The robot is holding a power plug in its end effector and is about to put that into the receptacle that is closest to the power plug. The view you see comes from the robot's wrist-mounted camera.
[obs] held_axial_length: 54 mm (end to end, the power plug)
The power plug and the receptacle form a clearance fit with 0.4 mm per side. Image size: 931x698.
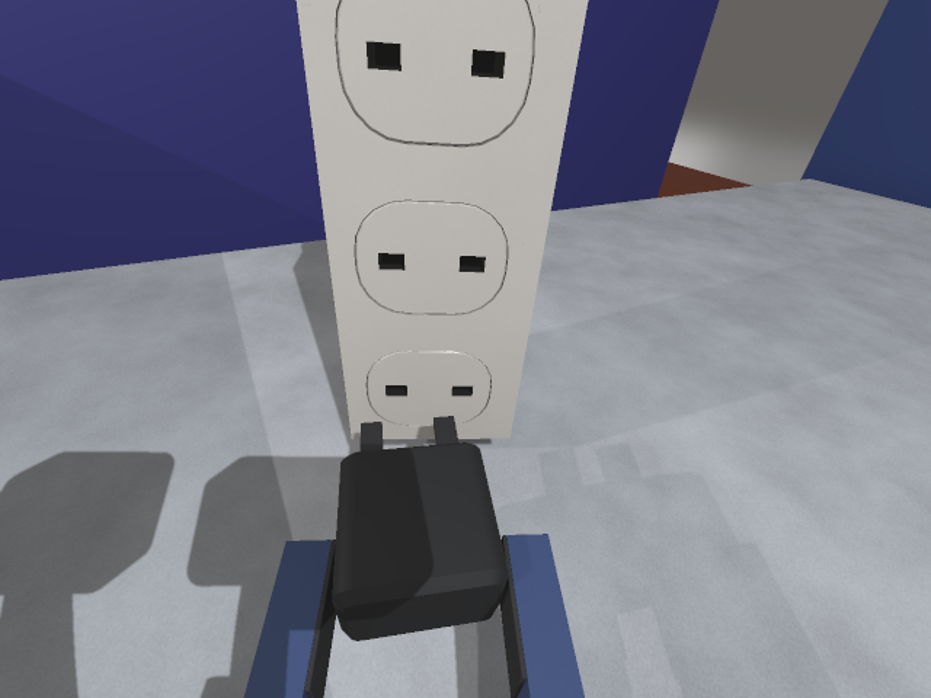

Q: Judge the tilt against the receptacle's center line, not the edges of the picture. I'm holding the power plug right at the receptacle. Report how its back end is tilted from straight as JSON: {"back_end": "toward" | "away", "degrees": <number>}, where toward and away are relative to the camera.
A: {"back_end": "away", "degrees": 5}
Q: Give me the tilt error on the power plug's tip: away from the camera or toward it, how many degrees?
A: Toward the camera, 5°
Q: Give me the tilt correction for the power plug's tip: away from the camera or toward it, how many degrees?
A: Away from the camera, 5°
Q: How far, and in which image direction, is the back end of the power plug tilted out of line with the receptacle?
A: 6° to the right
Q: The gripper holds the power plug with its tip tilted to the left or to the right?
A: The tip is tilted to the left.
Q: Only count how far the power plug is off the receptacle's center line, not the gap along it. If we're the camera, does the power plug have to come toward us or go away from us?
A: toward us
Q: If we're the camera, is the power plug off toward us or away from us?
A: away from us
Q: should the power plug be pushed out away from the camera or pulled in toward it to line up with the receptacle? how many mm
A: pulled in toward the camera, 1 mm
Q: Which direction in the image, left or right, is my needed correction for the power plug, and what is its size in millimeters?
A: Right, 7 mm
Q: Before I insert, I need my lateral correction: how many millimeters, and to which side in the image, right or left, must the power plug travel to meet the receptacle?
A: 7 mm, right
